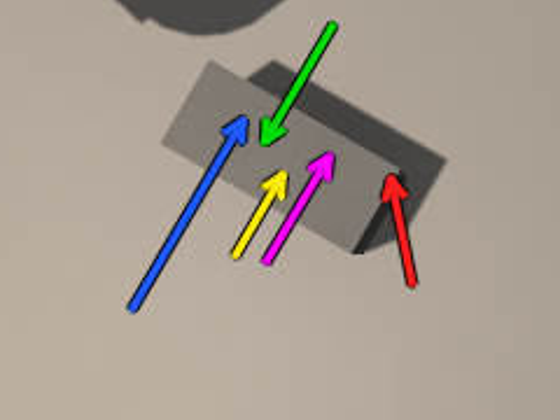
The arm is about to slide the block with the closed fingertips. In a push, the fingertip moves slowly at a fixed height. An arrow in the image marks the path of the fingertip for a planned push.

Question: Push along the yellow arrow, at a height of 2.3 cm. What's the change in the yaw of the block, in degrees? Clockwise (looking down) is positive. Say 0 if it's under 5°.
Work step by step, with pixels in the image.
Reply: The push goes from [235, 255] to [282, 175].
In the image, it goes mostly up.
The center of mass is at [291, 162].
The push's line passes through the center of mass.
Pushing up, through the center of mass, slides it with almost no turn.
Answer: 0
